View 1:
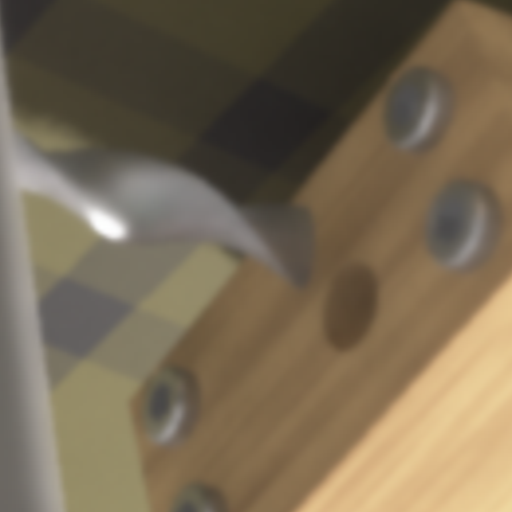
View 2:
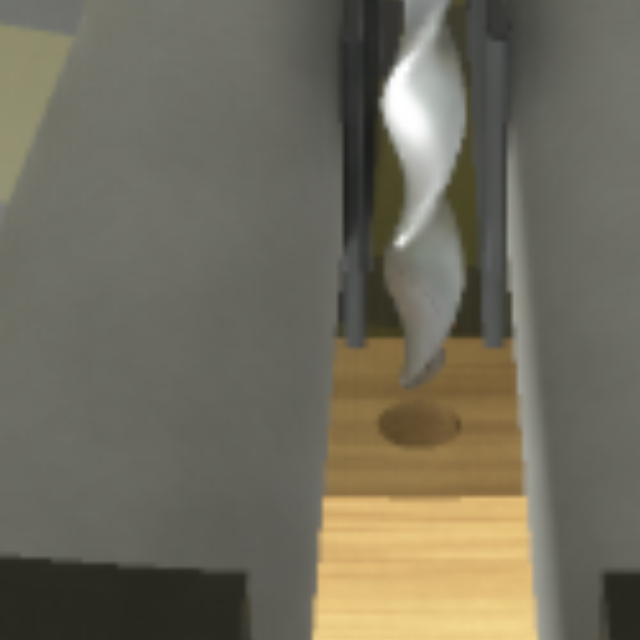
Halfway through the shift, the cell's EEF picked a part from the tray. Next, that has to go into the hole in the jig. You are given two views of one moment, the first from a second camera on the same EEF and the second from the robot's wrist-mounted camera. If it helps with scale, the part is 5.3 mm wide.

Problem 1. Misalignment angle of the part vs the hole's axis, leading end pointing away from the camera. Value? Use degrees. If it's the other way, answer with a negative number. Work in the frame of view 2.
2
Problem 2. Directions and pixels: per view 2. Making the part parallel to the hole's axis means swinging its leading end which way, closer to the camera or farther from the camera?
Closer
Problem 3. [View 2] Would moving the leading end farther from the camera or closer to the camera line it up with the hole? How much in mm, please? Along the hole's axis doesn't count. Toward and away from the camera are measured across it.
Closer, 3.5 mm
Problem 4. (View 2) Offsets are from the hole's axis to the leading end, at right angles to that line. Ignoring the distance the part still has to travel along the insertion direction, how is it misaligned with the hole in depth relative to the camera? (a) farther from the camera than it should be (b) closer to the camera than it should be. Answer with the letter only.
a
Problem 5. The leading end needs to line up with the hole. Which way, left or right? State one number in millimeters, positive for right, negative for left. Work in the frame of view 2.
-0.3
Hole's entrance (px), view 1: (350,305)
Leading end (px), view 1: (303,247)
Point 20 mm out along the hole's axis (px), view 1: (57,215)
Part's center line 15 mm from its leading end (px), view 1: (90,185)
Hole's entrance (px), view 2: (418,424)
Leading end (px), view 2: (422,367)
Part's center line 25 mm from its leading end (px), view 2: (424,67)
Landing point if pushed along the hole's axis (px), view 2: (422,394)
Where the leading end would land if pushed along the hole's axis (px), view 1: (338,258)
